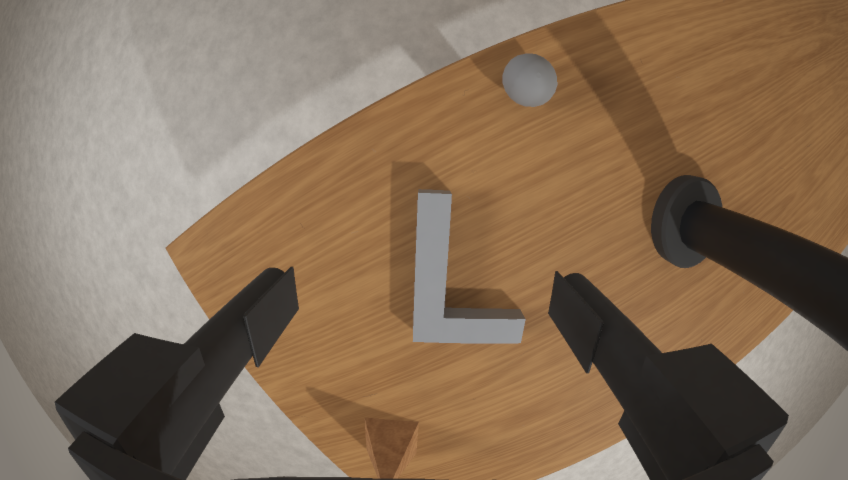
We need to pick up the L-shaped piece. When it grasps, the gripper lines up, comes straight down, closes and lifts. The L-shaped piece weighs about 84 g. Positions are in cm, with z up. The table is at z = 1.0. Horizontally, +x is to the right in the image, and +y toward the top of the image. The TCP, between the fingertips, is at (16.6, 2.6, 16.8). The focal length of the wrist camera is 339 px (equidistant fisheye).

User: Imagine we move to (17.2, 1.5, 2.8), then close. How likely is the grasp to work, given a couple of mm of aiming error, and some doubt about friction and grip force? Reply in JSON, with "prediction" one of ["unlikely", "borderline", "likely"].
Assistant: {"prediction": "borderline"}
